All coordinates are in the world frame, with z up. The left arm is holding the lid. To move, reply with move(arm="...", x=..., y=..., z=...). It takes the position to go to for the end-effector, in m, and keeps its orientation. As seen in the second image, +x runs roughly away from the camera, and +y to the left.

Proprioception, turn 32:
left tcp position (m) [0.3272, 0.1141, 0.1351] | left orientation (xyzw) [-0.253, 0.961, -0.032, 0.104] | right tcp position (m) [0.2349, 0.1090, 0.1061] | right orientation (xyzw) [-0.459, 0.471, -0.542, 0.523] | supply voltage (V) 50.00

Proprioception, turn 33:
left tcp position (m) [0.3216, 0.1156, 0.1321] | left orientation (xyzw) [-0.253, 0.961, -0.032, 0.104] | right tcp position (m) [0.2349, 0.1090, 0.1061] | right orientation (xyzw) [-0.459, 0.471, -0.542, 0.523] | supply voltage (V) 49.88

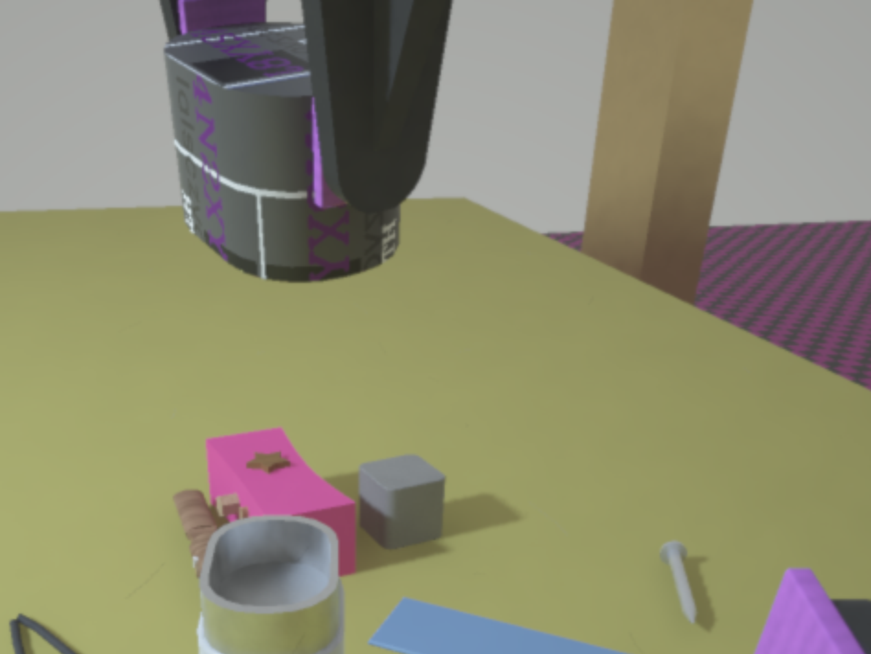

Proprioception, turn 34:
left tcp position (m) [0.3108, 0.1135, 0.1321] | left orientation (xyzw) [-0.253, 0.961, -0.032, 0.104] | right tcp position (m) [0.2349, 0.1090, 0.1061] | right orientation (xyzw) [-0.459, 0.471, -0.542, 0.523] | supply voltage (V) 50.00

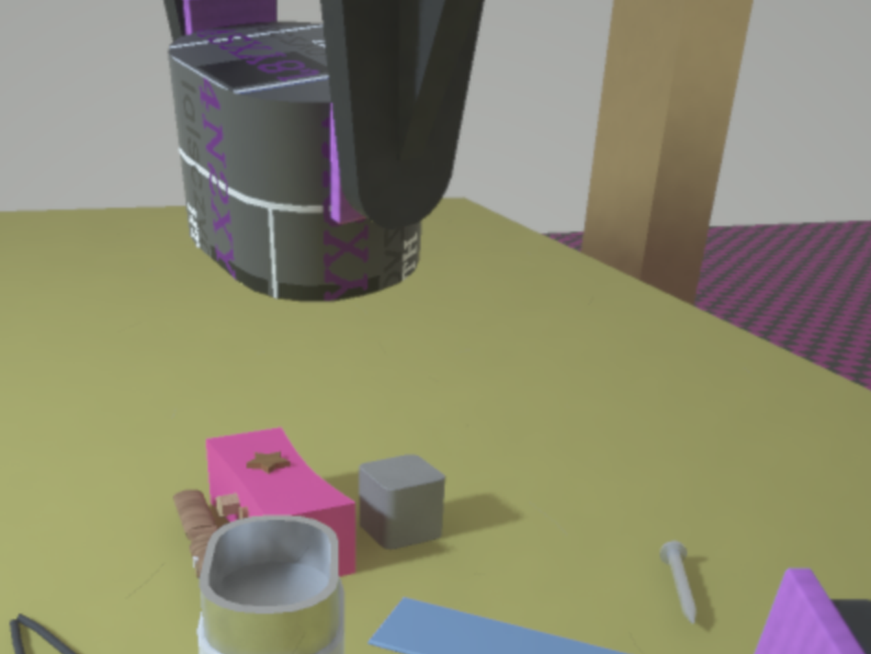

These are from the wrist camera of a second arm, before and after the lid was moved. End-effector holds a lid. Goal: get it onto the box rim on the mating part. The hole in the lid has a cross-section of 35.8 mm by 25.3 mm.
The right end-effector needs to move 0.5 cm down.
move(arm="right", x=0.2349, y=0.1090, z=0.1011)
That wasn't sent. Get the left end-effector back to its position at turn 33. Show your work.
Now at [0.3108, 0.1135, 0.1321]
Move by [0.0108, 0.0021, 0.0000]
x: 0.3108 + 0.0108 = 0.3216
y: 0.1135 + 0.0021 = 0.1156
z: 0.1321 + 0.0000 = 0.1321
Final answer: move(arm="left", x=0.3216, y=0.1156, z=0.1321)
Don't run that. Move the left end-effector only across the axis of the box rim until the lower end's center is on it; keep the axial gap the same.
move(arm="left", x=0.3110, y=0.1201, z=0.1321)
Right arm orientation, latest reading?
[-0.459, 0.471, -0.542, 0.523]
